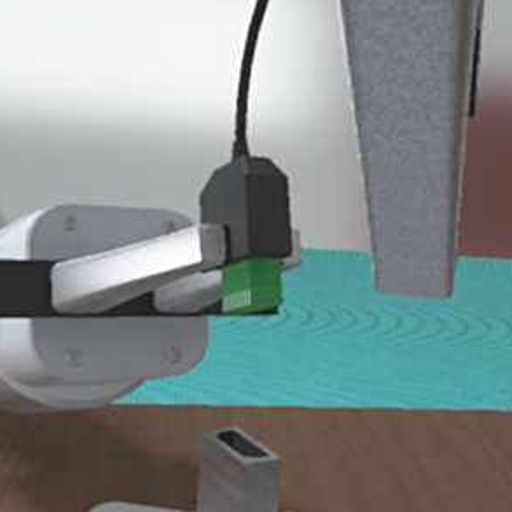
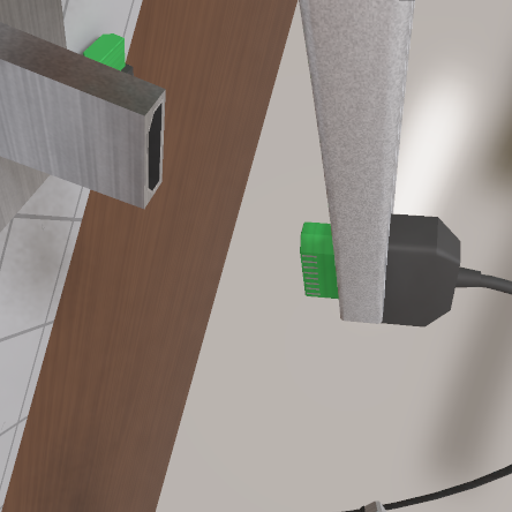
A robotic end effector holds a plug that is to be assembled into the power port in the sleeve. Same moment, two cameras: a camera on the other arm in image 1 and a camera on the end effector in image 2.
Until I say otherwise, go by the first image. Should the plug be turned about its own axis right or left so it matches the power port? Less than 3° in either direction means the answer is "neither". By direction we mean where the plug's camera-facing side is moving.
neither
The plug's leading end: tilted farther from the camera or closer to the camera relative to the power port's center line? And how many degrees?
19° closer
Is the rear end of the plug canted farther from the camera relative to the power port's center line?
Yes
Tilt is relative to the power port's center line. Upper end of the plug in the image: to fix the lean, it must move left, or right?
right
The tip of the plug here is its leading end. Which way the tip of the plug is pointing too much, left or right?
It points too much to the right.
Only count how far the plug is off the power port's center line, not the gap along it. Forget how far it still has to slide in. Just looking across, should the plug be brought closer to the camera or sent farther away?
farther away
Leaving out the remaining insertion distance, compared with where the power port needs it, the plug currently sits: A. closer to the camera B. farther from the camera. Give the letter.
A
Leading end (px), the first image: (249,309)
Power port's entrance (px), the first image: (240,444)
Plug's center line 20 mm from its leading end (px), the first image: (245,232)
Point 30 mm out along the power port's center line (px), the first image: (246,339)
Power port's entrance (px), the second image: (154,152)
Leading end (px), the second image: (305,265)
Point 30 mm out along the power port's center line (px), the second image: (277,200)
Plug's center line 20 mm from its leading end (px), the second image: (383,271)
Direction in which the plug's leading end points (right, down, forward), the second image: [-0.99, -0.09, 0.09]
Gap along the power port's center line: 41 mm
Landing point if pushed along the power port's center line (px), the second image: (143,205)
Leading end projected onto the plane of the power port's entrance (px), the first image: (239,462)
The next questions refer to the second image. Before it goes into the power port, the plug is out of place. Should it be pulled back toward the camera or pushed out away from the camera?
Pulled back
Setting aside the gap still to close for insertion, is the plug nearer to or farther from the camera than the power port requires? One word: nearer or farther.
farther
